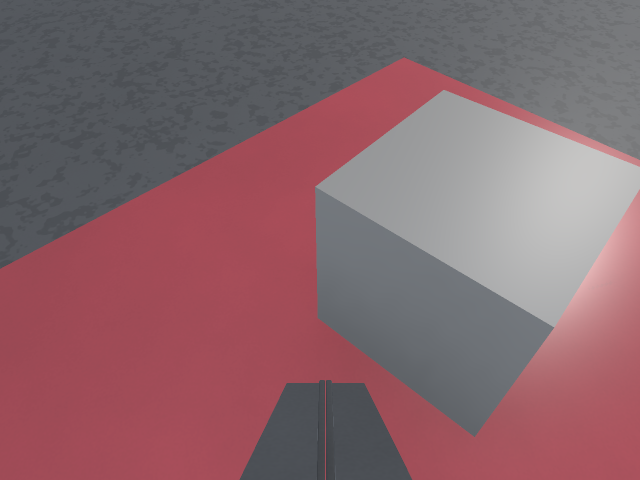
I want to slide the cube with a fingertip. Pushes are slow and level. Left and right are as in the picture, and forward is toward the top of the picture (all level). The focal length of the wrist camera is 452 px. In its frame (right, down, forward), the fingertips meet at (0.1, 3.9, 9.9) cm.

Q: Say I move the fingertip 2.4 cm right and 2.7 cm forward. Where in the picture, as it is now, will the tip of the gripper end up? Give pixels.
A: (417, 312)

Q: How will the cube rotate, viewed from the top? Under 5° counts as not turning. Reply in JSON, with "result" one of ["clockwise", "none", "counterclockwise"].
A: {"result": "none"}

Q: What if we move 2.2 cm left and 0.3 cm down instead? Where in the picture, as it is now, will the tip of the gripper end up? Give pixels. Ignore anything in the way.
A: (225, 423)

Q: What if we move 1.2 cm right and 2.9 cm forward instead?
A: (371, 305)

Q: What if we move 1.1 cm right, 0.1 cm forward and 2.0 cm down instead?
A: (368, 443)

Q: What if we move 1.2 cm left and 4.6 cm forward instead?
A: (281, 254)

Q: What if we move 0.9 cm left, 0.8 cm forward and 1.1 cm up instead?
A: (284, 359)

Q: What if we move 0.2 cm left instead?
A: (315, 418)

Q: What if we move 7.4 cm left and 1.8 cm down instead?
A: (28, 445)
